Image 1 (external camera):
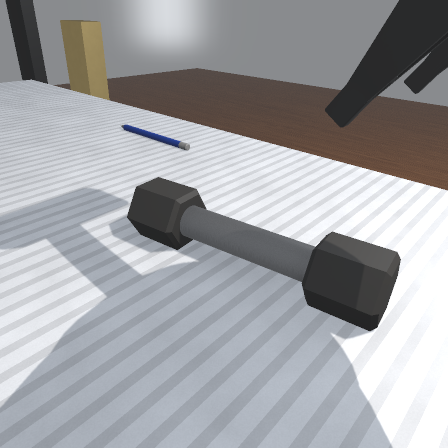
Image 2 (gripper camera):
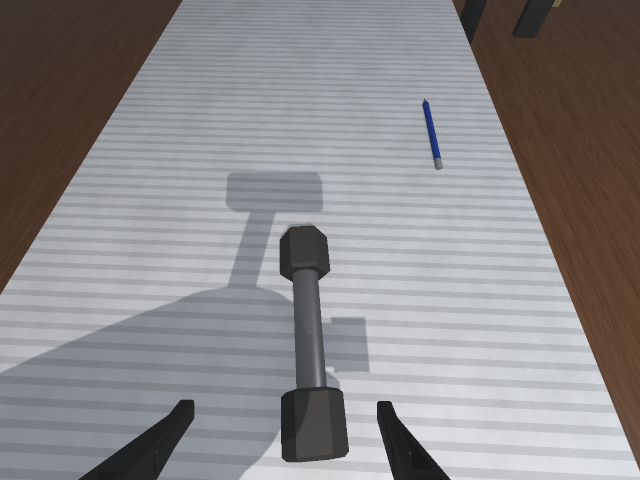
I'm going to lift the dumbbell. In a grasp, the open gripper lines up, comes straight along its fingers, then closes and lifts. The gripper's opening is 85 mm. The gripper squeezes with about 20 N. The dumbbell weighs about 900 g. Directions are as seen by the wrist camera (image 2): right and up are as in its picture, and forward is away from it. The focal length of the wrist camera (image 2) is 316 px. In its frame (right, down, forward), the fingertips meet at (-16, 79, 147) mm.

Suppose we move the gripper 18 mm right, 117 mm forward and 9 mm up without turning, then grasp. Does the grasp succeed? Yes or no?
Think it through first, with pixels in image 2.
Open fingertips: (271, 323) and (373, 324)
Their height above the table: 32 mm
Way in: clear.
The fingers overlap it by 3 mm from their tips.
They meet a corner or a slope.
That's too steep for friction to hold.
Answer: No
